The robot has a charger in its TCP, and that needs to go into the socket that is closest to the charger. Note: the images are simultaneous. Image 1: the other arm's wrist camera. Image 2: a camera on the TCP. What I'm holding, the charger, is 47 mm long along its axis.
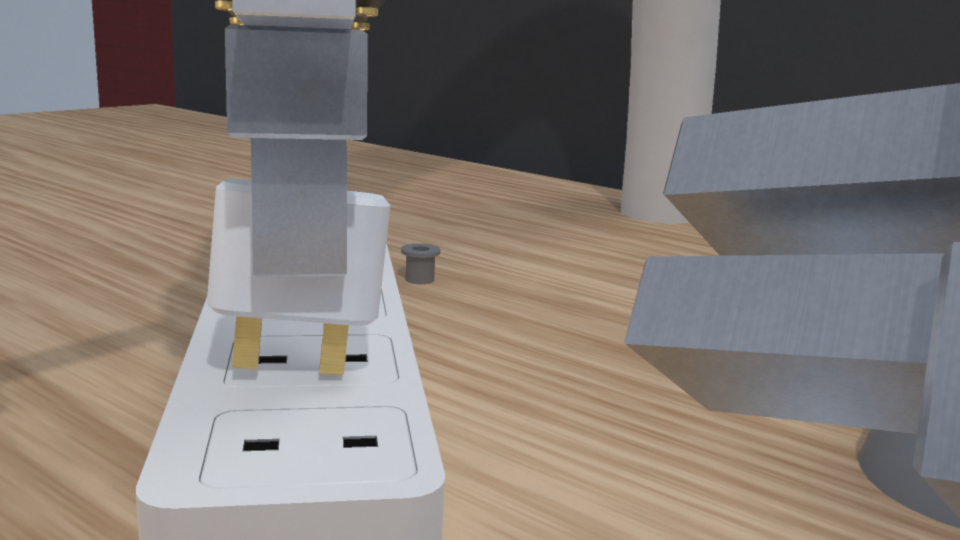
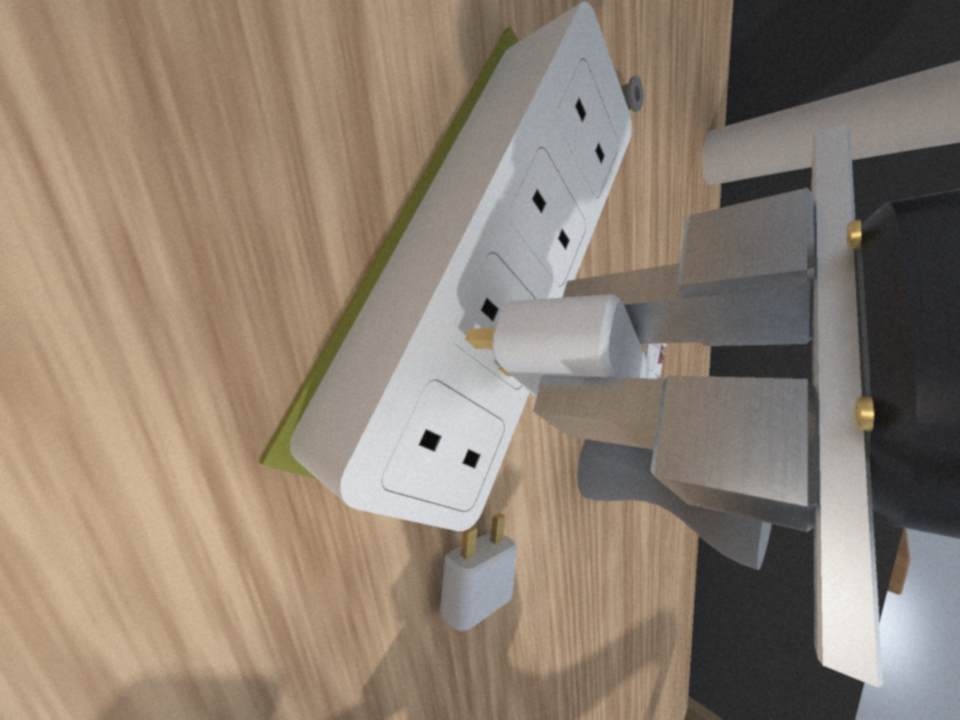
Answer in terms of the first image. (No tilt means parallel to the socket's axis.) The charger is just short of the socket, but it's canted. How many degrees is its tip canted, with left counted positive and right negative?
+6°

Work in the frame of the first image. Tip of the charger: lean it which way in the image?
Right

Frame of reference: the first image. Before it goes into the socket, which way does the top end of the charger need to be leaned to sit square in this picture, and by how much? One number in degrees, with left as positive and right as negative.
6°

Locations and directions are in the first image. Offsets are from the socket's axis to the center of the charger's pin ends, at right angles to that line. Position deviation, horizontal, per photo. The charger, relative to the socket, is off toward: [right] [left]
Left

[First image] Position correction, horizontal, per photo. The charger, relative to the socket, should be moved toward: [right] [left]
Right

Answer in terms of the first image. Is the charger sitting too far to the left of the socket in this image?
Yes

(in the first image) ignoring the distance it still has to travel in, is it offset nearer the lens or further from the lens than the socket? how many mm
nearer the lens, 14.9 mm

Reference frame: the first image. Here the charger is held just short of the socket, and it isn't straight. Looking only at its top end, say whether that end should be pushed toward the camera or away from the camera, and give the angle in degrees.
Toward the camera, 7°

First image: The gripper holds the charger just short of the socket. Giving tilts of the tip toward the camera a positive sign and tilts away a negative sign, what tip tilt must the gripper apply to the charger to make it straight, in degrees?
-7°

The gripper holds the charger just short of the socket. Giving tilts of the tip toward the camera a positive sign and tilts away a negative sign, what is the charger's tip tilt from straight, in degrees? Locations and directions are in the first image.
+7°
